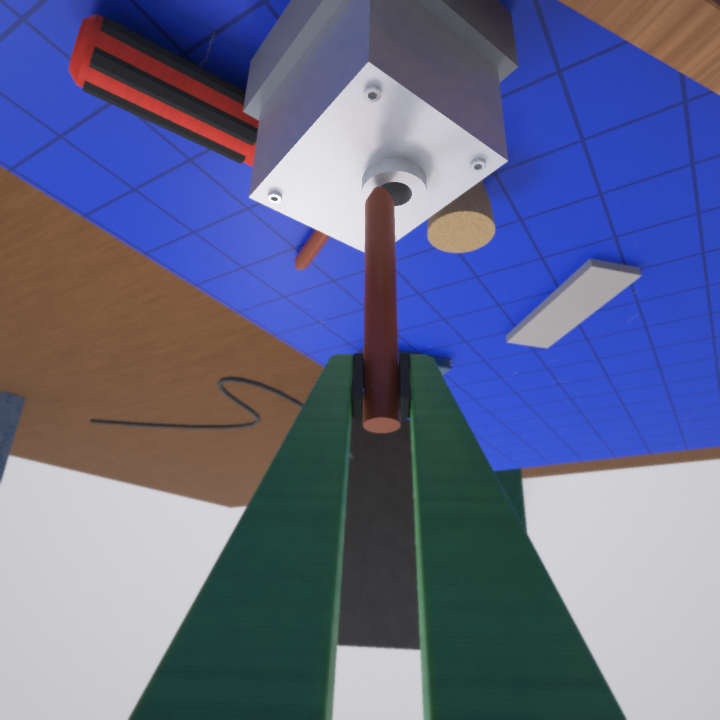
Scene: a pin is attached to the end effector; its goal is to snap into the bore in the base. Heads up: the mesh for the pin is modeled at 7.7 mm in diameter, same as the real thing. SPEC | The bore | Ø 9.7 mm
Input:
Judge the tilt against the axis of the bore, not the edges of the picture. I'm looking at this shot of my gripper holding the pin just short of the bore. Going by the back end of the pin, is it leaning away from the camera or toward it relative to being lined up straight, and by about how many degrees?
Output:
Toward the camera, 6.3°
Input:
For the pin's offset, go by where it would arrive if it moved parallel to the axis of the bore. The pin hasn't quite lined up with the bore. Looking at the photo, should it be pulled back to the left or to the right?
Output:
It should be pulled back to the right.
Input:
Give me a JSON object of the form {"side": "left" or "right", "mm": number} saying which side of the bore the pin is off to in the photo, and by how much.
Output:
{"side": "left", "mm": 3.9}
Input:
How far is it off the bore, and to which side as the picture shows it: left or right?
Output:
3.9 mm to the left
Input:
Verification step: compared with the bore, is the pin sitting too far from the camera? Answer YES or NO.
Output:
NO
